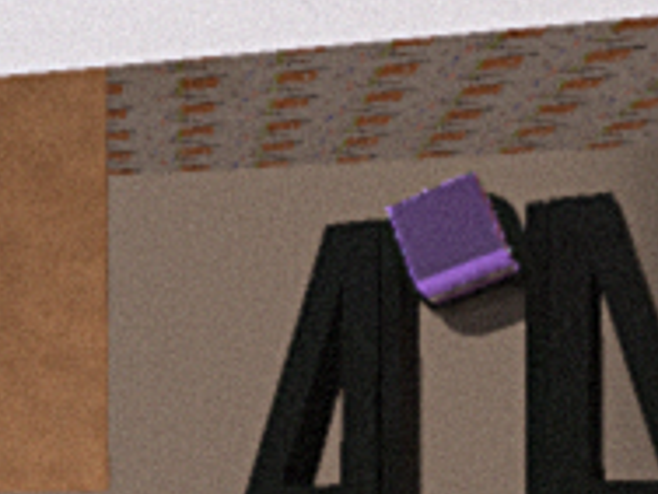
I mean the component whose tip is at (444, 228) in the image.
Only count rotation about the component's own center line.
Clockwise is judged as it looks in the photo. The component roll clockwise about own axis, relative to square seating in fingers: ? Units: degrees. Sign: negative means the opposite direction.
-19

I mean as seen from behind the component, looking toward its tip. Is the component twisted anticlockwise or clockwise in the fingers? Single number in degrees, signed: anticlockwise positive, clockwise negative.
-19

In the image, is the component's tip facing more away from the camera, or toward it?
Toward

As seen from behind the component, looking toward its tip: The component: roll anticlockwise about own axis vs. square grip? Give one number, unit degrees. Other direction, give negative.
-19
